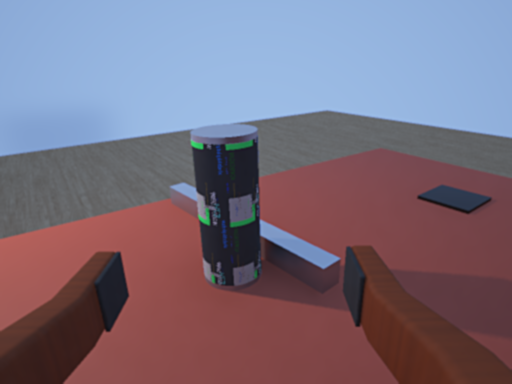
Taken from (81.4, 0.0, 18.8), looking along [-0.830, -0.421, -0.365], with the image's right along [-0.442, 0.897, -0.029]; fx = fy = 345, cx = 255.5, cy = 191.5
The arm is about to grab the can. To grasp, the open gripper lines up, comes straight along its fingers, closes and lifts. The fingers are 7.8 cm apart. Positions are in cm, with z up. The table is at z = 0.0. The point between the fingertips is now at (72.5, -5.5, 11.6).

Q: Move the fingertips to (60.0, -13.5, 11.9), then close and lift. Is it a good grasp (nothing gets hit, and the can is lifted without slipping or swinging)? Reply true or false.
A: false

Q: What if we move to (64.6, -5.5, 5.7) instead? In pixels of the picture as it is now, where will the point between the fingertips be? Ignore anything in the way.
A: (303, 285)

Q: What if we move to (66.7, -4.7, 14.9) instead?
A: (309, 147)

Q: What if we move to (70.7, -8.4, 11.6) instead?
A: (195, 234)

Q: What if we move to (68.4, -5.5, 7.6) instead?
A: (278, 297)
